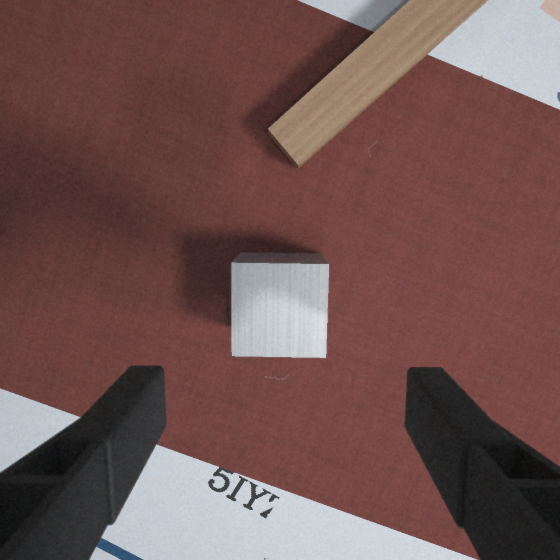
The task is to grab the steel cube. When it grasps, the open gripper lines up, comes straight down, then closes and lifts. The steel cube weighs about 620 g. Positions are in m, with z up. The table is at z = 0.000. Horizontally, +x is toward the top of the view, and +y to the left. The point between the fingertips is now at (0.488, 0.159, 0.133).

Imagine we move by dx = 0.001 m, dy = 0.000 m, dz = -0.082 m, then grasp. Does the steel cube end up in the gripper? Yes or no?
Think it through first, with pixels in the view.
Open fingertips: (216, 313) and (356, 314)
Their height above the table: 0.051 m
Way in: clear.
Between the pads: nothing. They close 0.008 m short of it.
Answer: No

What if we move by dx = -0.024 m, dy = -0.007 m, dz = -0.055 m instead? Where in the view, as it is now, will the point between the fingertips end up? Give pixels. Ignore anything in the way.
(304, 396)

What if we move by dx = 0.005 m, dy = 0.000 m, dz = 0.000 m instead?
(285, 380)
